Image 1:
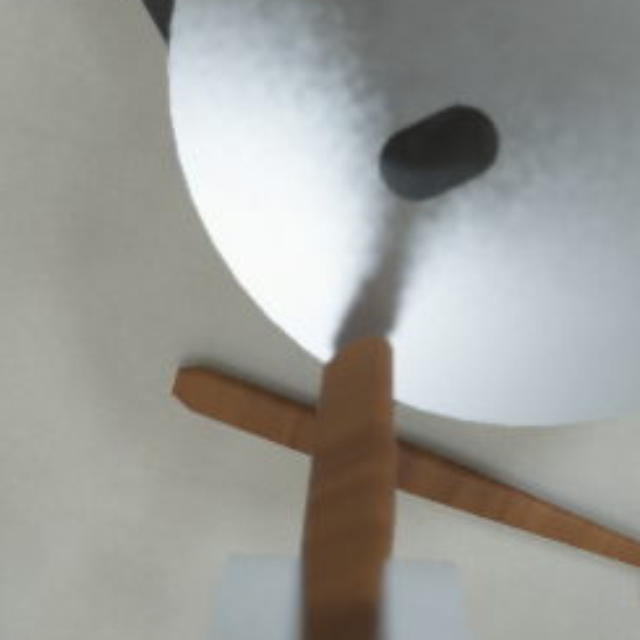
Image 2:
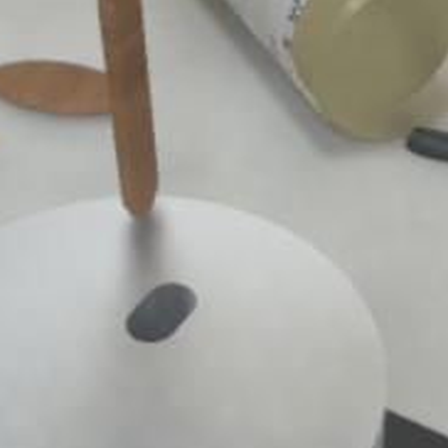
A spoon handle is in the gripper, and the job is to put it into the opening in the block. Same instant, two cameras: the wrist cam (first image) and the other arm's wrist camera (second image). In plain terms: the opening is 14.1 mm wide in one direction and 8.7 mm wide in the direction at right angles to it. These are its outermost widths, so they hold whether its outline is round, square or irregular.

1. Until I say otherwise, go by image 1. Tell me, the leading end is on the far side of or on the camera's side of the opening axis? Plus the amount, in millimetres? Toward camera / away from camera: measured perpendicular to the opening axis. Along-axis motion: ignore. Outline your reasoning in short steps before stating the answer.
Image 1: leading end at (359, 347), opening at (439, 153)
Image 2: leading end at (142, 209), opening at (161, 312)
Let g be the gap along the axis, d the offset away from image 1's camera, and s the offset to the right in image 1
s ≈ -10.2 mm
In image 1 it looks 20.4 mm out along the axis: 0.23 g + 0.96 d + 0.14 s = 20.4
In image 2 it looks 18.4 mm out along the axis: 0.68 g + 0.65 d - 0.33 s = 18.4
Solving: g = 0.5 mm, d = 22.6 mm
Answer: far side, 22.6 mm
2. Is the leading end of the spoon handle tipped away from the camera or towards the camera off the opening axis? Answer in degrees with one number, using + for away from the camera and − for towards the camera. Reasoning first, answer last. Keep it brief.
Leading end at (359, 347)
50 mm back along its center line: (345, 568)
If it were straight, that would be at (348, 570)
The difference has a component of 1.6 px towards the camera
At about 10.33 px/mm, that's 1.6 / 10.33 = 0.2 mm
Its tail end leans asin(0.2 / 50) = 0° that way
Answer: 0
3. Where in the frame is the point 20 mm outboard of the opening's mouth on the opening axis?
(448, 200)
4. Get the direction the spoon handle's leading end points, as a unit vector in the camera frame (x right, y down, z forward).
[0.10, -0.40, 0.91]
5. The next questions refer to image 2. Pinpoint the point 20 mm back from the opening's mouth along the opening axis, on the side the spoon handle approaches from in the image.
(151, 224)
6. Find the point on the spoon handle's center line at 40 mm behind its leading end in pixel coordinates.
(121, 21)
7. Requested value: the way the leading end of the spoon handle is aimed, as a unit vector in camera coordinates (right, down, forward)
[0.02, 0.70, 0.71]
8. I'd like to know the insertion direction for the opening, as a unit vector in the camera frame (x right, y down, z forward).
[0.03, 0.70, 0.71]
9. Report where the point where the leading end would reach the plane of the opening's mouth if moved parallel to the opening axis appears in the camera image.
(142, 211)
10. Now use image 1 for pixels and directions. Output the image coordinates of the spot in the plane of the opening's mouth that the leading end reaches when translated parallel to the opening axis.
(359, 346)
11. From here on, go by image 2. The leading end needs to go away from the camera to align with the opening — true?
no
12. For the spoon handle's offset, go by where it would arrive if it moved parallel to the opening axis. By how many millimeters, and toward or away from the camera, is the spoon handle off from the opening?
24.8 mm away from the camera.
